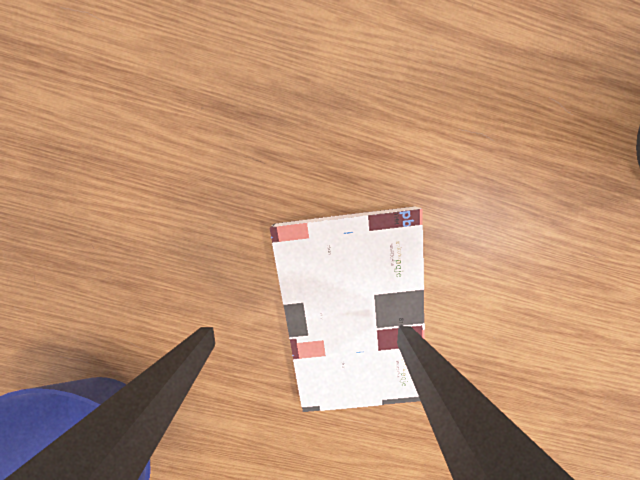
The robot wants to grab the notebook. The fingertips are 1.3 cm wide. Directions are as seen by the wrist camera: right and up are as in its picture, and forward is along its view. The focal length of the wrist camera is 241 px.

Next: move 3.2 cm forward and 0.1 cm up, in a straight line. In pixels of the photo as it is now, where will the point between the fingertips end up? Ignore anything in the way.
(307, 316)

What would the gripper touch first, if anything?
The notebook
